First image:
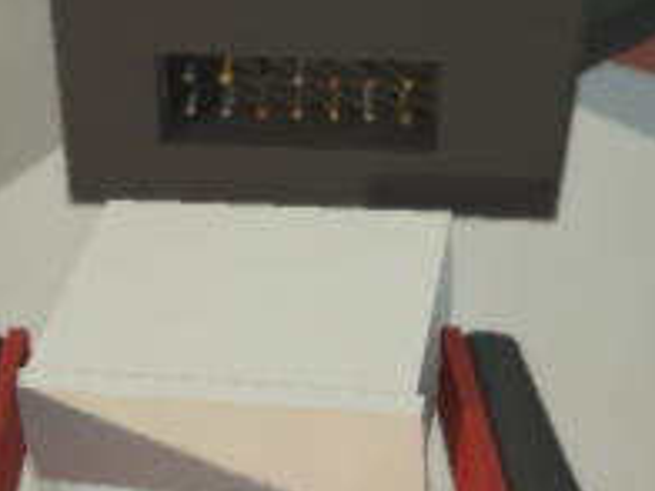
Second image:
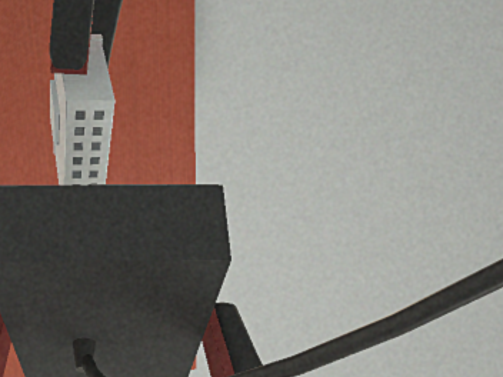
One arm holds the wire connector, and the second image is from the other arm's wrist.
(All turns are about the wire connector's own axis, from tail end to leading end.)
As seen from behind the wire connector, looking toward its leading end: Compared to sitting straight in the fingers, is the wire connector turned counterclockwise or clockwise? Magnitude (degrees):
7 degrees counterclockwise
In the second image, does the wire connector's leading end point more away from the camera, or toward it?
toward
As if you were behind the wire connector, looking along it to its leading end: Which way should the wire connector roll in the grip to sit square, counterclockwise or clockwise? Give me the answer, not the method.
clockwise
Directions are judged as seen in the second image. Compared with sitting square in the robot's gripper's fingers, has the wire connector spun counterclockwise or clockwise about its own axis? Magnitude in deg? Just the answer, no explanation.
7 degrees clockwise
